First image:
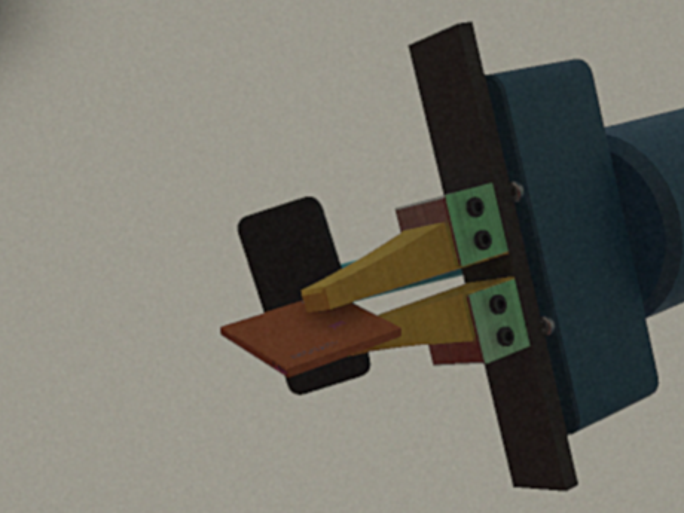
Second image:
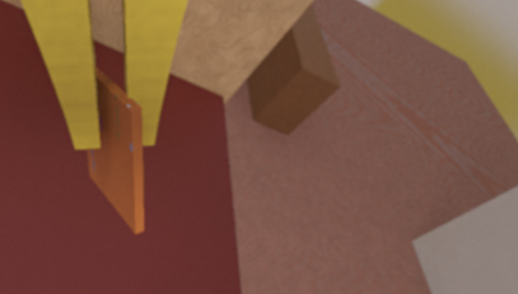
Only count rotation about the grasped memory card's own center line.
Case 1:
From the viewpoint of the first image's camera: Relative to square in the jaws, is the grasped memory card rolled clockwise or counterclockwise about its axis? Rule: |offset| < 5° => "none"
clockwise
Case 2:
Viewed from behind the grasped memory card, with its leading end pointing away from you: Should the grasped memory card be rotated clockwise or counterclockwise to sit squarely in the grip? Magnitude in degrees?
clockwise, 26°
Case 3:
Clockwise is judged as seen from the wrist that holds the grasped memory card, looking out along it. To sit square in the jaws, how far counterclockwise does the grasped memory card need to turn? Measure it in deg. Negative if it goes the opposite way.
-26
